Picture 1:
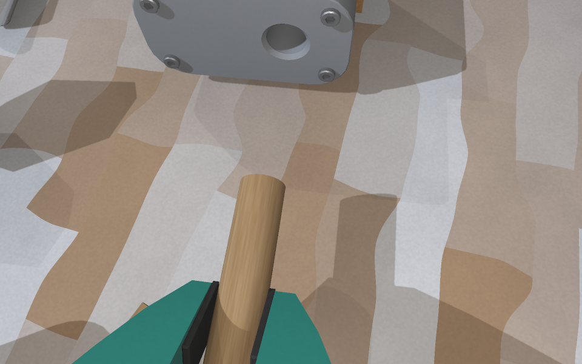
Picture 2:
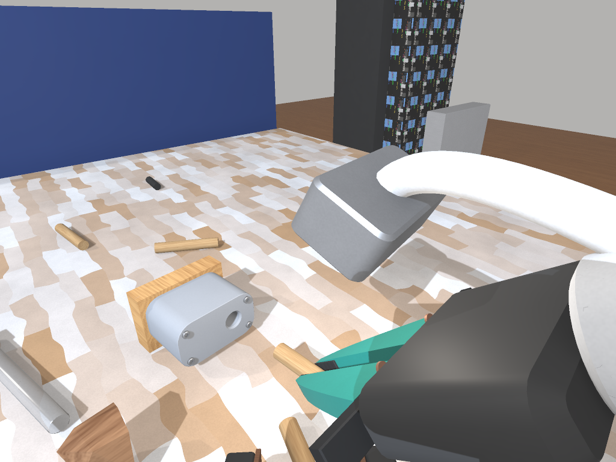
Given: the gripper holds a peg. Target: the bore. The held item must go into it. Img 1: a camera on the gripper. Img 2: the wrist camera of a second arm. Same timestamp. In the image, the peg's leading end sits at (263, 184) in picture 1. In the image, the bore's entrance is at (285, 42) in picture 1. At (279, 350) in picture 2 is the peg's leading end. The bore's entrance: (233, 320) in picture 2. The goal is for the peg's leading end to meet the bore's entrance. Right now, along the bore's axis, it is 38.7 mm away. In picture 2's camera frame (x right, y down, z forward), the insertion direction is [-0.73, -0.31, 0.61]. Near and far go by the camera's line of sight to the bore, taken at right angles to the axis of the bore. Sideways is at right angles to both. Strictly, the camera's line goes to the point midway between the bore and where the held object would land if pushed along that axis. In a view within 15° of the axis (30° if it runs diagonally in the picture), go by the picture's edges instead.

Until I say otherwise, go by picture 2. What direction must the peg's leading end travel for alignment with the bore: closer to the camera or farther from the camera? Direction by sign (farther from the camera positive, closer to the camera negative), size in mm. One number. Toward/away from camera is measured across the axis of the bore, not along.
-0.3
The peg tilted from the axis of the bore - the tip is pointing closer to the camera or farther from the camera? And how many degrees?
0°
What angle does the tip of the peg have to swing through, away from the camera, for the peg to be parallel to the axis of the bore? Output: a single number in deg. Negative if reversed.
0
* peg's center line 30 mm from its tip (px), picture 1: (235, 337)
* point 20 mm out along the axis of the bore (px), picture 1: (273, 109)
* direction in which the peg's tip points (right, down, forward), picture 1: [0.14, -0.89, 0.44]
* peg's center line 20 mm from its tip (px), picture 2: (306, 369)
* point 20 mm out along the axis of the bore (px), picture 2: (255, 335)
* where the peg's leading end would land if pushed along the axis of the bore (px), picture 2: (234, 319)
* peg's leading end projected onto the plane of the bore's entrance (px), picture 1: (288, 42)
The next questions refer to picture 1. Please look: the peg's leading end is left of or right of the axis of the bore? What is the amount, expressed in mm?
right, 0.7 mm
